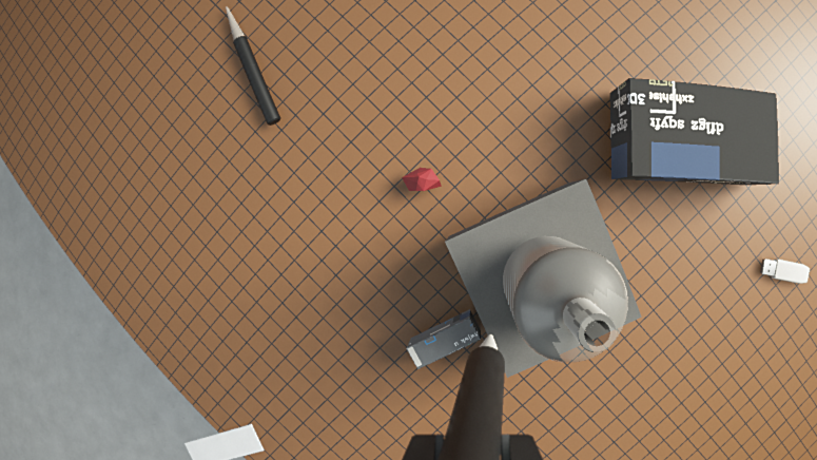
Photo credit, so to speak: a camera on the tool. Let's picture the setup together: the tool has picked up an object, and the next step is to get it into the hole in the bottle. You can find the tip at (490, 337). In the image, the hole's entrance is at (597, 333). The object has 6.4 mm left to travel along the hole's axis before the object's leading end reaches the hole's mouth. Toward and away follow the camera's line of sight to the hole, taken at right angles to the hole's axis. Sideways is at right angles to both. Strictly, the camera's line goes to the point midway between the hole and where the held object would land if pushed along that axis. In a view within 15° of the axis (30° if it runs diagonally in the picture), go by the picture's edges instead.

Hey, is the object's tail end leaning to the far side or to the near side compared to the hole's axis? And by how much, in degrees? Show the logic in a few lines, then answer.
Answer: Tip at (490, 337)
50 mm back along its center line: (482, 382)
If it were straight, that would be at (496, 382)
The difference has a component of 6.8 px to the near side
At about 3.55 px/mm, that's 6.8 / 3.55 = 1.9 mm
Its tail end leans asin(1.9 / 50) = 2° that way, so its tip points to the far side
=> Near side, 2°
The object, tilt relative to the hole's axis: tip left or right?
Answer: Right
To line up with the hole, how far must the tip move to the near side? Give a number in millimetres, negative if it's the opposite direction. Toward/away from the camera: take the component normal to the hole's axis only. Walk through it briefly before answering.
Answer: Tip at (490, 337), hole at (597, 333)
Gap along the axis ≈ 6.4 mm
Pushed straight in, it lands at (489, 332)
Its miss has a component of 52.5 px to the near side
Scale that way ≈ 2.58 px/mm
Offset = 52.5 / 2.58 = 20.3 mm
=> -20.3
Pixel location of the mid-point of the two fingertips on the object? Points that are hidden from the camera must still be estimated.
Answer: (472, 439)
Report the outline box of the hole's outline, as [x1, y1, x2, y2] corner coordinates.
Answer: [584, 320, 610, 346]
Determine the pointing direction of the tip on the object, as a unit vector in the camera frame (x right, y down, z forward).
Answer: [0.07, -0.16, 0.98]
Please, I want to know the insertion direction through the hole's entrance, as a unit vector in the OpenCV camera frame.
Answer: [0.00, -0.16, 0.99]
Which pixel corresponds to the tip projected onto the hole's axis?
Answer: (601, 337)
